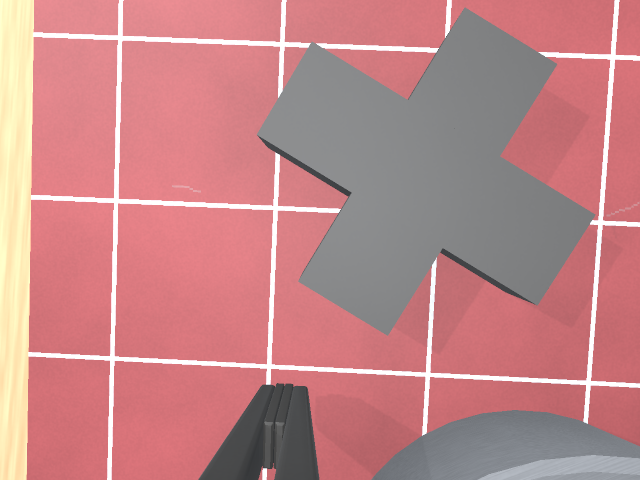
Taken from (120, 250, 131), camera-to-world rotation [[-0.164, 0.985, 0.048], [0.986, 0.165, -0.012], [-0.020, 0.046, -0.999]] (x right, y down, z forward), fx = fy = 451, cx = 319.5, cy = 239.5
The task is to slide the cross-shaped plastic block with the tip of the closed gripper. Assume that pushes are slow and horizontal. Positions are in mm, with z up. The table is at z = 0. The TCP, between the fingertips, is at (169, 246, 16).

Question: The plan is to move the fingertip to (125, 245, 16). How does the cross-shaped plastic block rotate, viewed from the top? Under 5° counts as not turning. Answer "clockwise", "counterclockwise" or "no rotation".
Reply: clockwise
